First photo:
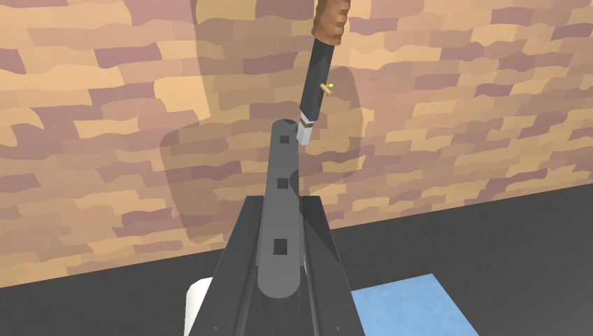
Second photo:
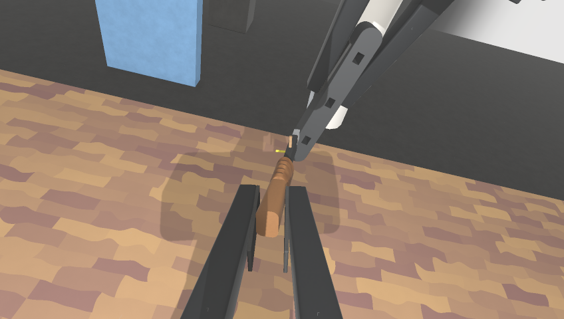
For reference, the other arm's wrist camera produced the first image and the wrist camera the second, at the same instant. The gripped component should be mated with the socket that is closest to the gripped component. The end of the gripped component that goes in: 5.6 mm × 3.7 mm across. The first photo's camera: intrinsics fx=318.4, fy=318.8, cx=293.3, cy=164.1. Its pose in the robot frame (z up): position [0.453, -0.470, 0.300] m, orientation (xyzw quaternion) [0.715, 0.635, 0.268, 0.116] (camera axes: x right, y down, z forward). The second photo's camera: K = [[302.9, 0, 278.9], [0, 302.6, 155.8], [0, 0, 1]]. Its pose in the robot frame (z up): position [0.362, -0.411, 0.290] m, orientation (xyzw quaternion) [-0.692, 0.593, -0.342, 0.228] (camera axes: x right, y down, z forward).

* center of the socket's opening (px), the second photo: (306, 140)
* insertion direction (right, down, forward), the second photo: [0.05, -0.56, 0.83]
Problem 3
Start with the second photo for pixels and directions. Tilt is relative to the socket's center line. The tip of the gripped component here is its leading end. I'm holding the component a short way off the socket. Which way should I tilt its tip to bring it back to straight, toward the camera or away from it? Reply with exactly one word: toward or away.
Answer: toward
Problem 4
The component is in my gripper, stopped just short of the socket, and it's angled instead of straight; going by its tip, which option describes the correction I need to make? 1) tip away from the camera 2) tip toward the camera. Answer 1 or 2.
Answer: 2
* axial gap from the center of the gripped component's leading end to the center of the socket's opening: 0.7 mm
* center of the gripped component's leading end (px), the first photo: (302, 141)
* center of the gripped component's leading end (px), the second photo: (296, 133)
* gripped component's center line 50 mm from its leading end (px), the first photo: (326, 35)
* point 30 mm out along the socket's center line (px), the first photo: (283, 81)
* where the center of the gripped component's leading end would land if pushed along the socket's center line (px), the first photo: (302, 142)
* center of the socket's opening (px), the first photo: (284, 139)
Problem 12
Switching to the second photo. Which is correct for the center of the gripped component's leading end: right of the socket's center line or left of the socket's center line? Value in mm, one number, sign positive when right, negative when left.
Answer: -6.1
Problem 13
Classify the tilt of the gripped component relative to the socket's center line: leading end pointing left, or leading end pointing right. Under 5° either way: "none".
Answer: right
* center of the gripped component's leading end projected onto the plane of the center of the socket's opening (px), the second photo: (296, 132)
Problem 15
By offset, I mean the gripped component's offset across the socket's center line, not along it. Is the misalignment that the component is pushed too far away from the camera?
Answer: No
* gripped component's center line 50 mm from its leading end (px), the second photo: (284, 170)
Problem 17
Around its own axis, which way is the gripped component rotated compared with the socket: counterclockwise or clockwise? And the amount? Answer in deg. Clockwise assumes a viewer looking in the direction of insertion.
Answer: Can't tell exactly from this view: probably between 7° counterclockwise and 36° counterclockwise. A closer look or another angle would help.
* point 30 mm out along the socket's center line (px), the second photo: (307, 166)
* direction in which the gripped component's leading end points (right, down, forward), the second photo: [0.18, -0.46, 0.87]
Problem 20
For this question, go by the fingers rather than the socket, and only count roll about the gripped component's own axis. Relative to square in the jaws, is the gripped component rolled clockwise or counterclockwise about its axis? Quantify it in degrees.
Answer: Unclear from this view: somewhere between 19° clockwise and 10° counterclockwise. I'd look again from closer, or from another side.
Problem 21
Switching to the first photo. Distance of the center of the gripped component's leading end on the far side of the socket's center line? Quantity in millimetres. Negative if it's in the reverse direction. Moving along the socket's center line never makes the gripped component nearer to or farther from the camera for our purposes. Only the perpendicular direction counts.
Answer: -2.6
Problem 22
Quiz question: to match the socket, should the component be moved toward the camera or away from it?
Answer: Away from it
